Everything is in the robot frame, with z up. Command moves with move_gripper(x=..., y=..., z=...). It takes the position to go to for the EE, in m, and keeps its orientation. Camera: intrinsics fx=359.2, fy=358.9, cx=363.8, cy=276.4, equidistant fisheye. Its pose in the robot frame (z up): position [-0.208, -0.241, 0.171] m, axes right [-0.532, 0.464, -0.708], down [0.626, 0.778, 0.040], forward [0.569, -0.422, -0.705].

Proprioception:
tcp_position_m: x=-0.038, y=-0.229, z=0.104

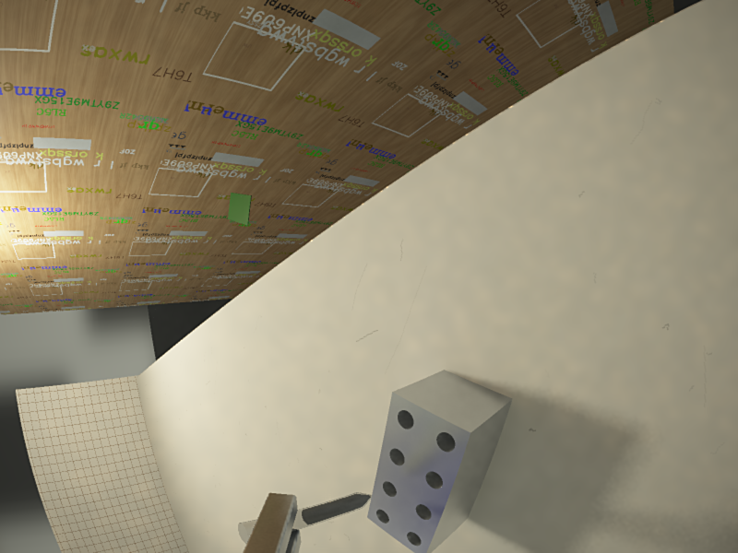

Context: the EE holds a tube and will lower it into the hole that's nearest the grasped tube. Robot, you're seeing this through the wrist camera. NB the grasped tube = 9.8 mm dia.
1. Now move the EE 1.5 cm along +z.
move_gripper(x=-0.038, y=-0.229, z=0.119)

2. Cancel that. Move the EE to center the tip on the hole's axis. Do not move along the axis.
move_gripper(x=-0.035, y=-0.226, z=0.104)
